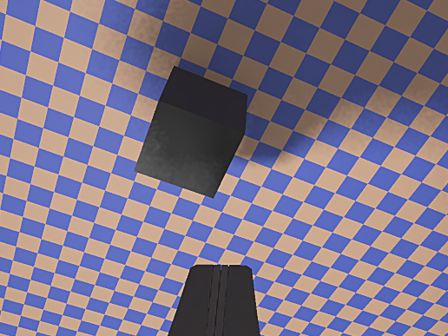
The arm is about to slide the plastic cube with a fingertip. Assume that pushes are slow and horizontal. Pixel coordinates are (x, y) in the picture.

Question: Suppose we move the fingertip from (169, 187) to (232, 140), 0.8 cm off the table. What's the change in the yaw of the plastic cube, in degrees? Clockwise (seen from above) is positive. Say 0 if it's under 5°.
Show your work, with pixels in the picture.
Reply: In the picture, it goes mostly right.
The center of mass is at (193, 131). Projected to the push's height, it's at (195, 123).
The push's line passes below the center of mass.
Pushing right, below the center of mass, turns it counterclockwise.
Answer: -34
